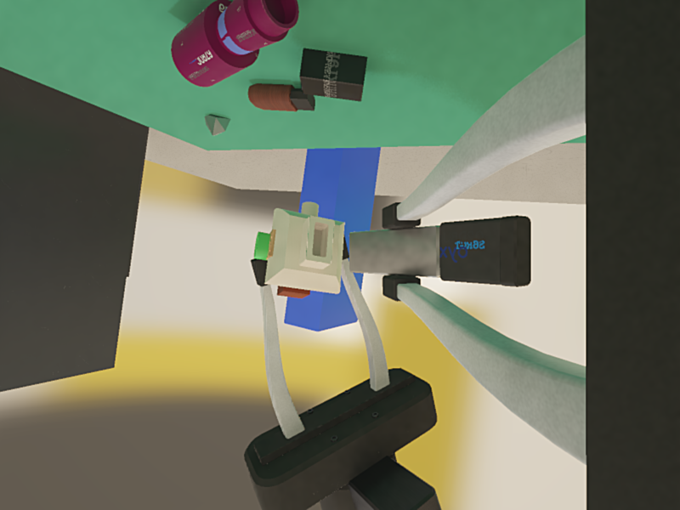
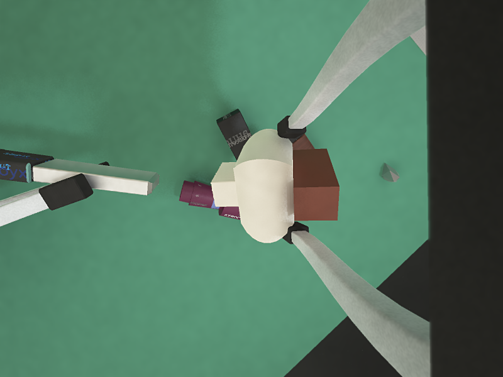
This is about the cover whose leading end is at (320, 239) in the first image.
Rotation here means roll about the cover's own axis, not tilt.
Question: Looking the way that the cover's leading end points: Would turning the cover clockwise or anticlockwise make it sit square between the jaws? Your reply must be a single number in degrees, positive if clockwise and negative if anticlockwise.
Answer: +27
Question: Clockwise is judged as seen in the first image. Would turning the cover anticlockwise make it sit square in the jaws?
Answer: yes
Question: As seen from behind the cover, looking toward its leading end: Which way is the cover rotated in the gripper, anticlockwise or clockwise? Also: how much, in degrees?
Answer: anticlockwise, 27°
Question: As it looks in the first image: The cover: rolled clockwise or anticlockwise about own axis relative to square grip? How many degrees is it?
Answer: clockwise, 27°
